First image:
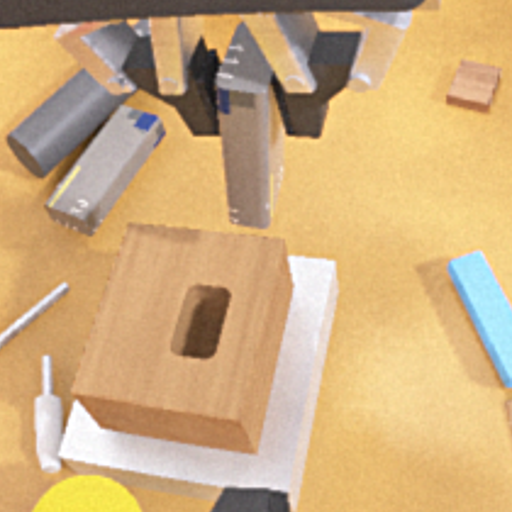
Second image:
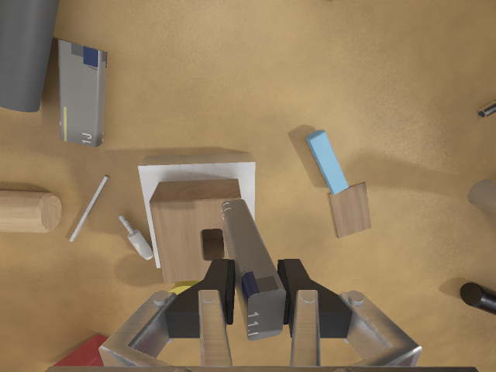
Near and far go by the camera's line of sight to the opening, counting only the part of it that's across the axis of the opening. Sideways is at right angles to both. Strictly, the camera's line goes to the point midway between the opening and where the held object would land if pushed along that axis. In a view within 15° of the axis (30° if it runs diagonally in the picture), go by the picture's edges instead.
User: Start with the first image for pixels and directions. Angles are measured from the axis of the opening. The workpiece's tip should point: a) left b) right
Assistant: b
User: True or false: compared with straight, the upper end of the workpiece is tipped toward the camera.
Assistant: True
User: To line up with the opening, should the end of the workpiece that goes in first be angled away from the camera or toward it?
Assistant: toward
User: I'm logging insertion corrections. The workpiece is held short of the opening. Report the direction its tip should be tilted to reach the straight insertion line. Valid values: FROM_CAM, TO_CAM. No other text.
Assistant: TO_CAM
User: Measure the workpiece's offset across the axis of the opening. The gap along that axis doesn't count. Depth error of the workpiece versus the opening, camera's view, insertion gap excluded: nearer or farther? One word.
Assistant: farther
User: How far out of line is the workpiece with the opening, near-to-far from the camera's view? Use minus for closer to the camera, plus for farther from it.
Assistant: +21.6 mm
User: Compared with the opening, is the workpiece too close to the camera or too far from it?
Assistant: Too far
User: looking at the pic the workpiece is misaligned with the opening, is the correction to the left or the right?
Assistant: to the left
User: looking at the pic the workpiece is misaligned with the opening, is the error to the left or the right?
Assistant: to the right
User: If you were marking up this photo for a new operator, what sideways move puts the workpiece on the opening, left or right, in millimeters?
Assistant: Left, 27.3 mm
